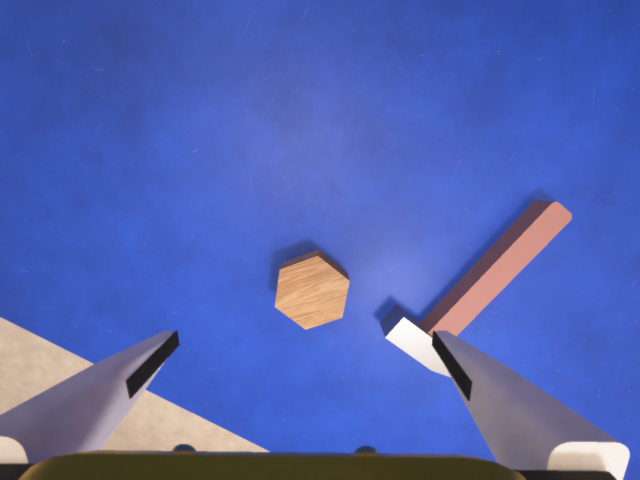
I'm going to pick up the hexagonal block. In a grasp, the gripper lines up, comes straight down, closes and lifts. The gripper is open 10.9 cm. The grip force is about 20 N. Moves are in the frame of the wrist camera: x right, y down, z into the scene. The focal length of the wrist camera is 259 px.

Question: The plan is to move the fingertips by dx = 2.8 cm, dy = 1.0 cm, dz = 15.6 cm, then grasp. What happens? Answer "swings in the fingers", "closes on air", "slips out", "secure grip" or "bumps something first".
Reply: bumps something first

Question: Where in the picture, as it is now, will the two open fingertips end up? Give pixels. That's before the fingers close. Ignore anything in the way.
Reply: (288, 290) and (394, 290)

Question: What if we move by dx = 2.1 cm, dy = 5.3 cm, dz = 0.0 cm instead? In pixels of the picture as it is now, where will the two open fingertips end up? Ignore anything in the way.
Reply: (227, 460) and (482, 463)

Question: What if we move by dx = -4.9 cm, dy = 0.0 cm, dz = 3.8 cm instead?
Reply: (129, 313) and (317, 312)
